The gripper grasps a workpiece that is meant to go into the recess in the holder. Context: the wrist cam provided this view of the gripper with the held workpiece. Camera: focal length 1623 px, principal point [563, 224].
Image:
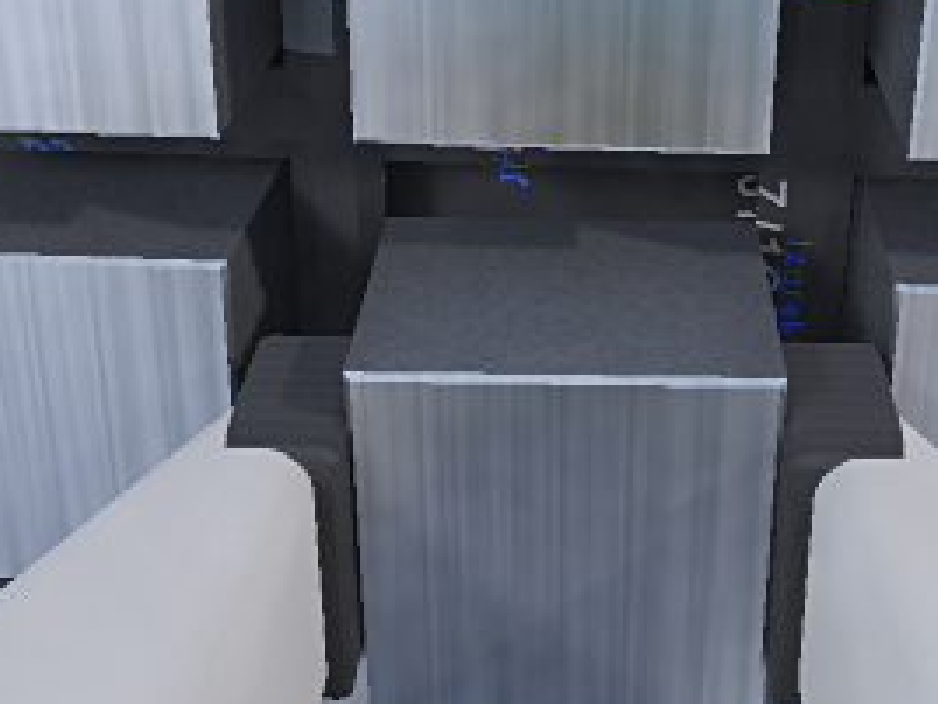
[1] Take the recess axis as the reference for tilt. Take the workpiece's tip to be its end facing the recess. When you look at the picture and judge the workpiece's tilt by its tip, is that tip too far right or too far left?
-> The tip is too far left.
